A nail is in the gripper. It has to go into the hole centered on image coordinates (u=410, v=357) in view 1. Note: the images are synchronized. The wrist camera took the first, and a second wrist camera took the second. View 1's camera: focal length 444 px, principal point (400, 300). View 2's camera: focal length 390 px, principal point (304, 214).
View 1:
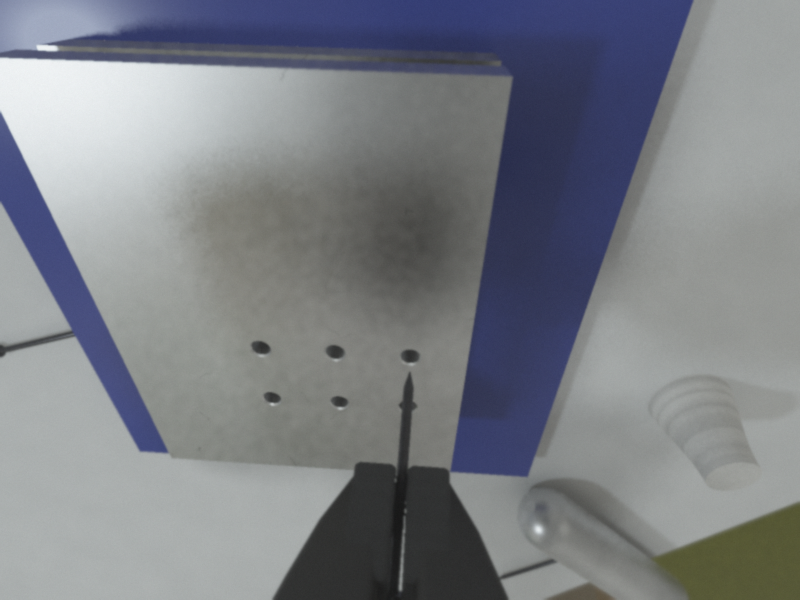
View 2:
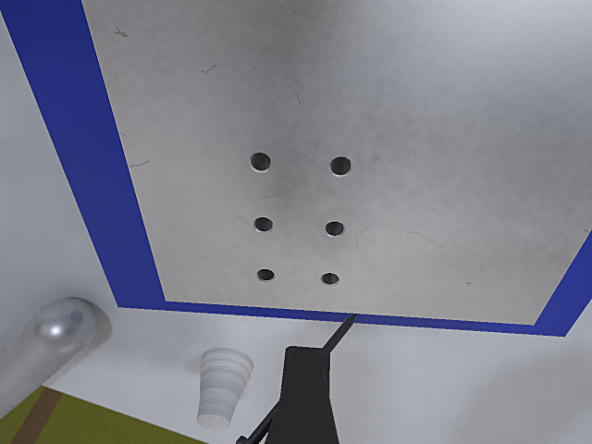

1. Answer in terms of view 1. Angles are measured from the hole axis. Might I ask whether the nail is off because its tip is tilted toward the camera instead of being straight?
Yes
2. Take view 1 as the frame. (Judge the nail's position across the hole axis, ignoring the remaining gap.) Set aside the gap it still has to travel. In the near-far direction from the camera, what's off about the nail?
It's too near the camera.
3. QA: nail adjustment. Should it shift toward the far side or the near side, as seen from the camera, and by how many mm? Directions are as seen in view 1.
Far side, 5.6 mm
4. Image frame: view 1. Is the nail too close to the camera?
Yes.
